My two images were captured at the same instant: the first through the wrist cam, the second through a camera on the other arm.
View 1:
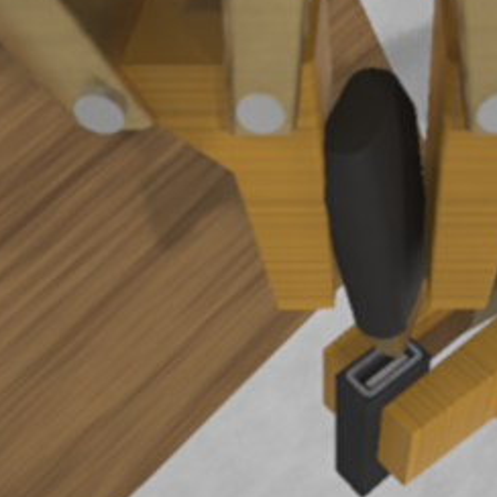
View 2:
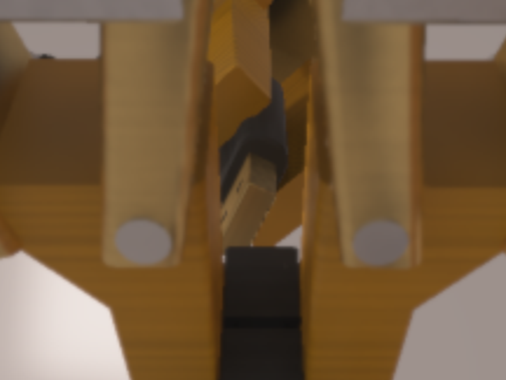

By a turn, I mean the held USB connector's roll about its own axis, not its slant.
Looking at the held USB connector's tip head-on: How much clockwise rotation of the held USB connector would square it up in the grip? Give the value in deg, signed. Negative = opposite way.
20.7

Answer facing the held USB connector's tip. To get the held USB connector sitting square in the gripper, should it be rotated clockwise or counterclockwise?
Clockwise

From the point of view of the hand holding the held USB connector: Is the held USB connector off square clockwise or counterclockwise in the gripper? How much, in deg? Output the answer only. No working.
20.7 degrees clockwise

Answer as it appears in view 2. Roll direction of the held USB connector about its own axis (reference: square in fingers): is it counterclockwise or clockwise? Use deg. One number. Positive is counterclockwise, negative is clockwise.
20.7
